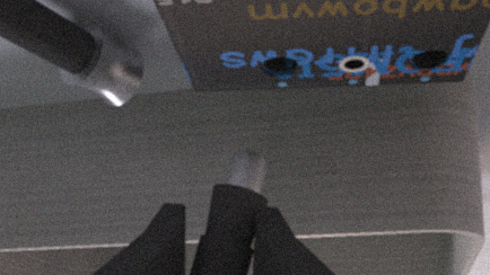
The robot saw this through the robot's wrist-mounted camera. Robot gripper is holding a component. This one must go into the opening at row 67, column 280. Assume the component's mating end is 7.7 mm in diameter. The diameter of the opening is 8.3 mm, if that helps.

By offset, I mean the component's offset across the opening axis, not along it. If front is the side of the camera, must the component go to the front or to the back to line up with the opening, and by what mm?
To the back, 7.4 mm.
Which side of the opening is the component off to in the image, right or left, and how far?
Left, 6.0 mm
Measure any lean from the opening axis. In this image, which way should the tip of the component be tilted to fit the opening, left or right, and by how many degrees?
Left, 14 degrees
